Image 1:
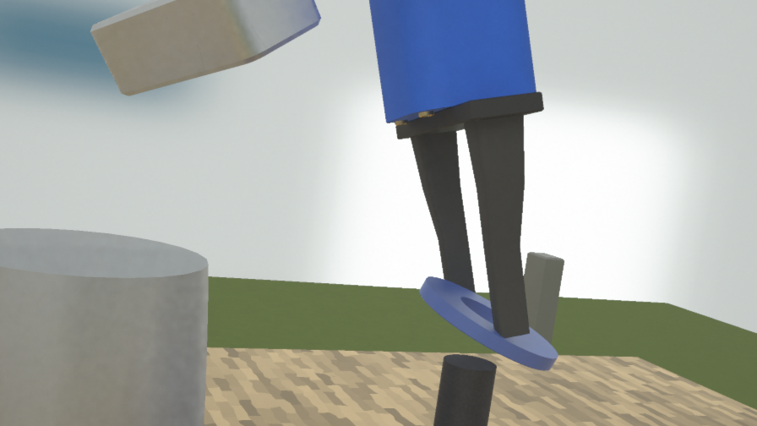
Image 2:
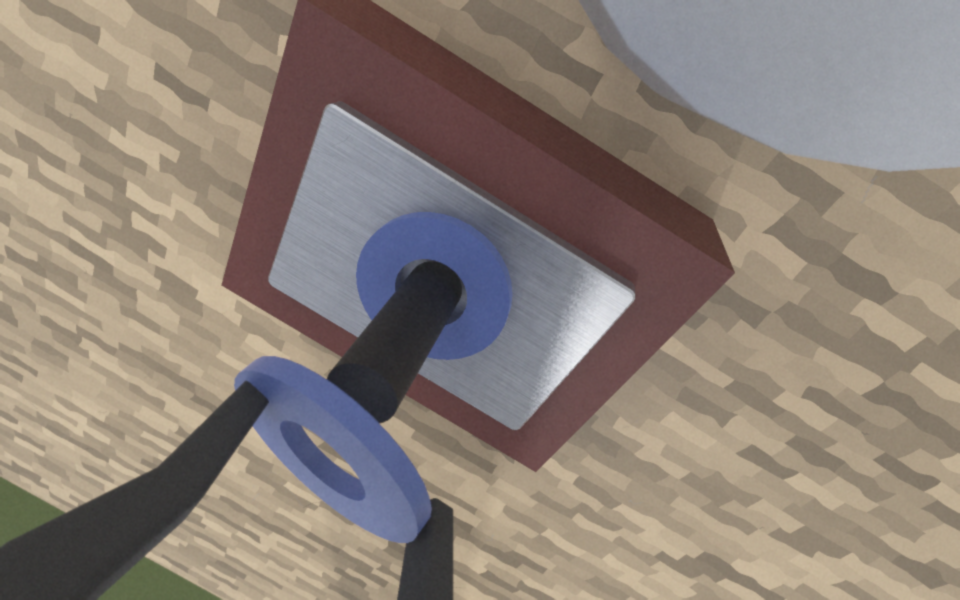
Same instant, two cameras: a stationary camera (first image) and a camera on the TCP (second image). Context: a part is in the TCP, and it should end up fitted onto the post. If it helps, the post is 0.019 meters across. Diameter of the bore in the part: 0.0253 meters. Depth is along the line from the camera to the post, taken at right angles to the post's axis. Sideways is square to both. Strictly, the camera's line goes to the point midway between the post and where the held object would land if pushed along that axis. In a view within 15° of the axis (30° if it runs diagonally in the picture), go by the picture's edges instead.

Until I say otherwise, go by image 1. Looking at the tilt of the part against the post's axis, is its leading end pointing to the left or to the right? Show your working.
Leading end at [484, 328]
10 mm back along its center line: [498, 304]
If it were straight, that would be at [488, 300]
The difference has a component of 10.3 px to the right
At about 2.85 px/mm, that's 10.3 / 2.85 = 3.6 mm
Its tail end leans asin(3.6 / 10) = 21° that way, so its leading end points to the left
Final answer: Left

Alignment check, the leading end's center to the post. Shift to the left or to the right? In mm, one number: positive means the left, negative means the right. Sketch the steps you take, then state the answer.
Leading end at [484, 328], post at [470, 362]
Gap along the axis ≈ 12.1 mm
Pushed straight on, it lands at [479, 361]
Its miss has a component of 8.9 px to the right
Scale that way ≈ 2.84 px/mm
Offset = 8.9 / 2.84 = 3.1 mm
Final answer: 3.1

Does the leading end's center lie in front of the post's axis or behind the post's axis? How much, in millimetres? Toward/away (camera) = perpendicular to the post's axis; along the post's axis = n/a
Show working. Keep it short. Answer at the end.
Image 1: leading end at [484, 328], post at [470, 362]
Image 2: leading end at [337, 444], post at [361, 394]
Let g be the gap along the axis, d the offset away from image 1's camera, and s the offset to the right in image 1
s ≈ 3.1 mm
In image 1 it looks 12.7 mm out along the axis: 0.97 g + 0.25 d = 12.7
In image 2 it looks 2.0 mm across the axis (right is positive): 0.88 d - 0.48 s = 2.0
Solving: g = 12.1 mm, d = 4.0 mm
Final answer: Behind, 4.0 mm
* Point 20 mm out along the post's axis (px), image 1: [478, 307]
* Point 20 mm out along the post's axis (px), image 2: [320, 454]
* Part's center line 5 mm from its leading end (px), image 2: [322, 461]
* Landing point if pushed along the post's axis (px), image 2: [360, 409]
